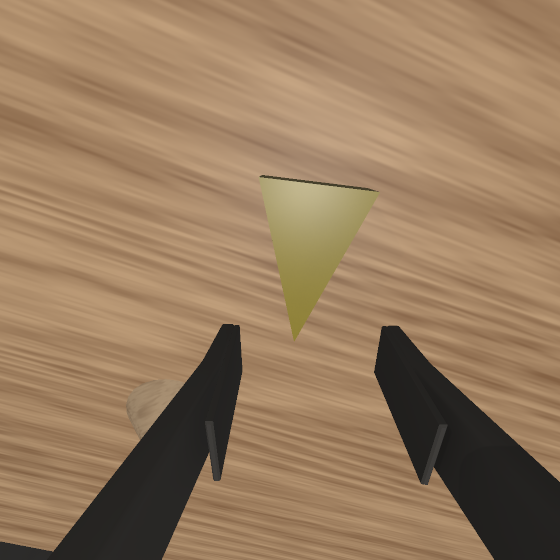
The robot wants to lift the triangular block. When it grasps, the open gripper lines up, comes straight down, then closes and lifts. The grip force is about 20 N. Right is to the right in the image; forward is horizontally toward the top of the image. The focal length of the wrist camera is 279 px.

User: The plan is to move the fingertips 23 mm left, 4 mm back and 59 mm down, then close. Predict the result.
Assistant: A finger hits the triangular block on the way in.

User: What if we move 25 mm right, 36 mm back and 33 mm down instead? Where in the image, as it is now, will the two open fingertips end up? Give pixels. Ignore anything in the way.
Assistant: [298, 364] and [395, 366]

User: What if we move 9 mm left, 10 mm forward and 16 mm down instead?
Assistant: [224, 305] and [348, 307]

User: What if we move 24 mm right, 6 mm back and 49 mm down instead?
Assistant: [297, 304] and [392, 305]

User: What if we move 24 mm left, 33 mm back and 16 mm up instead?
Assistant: [177, 444] and [314, 446]

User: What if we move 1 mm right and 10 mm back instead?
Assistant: [245, 368] and [376, 369]

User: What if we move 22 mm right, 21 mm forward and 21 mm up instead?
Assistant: [300, 333] and [483, 335]
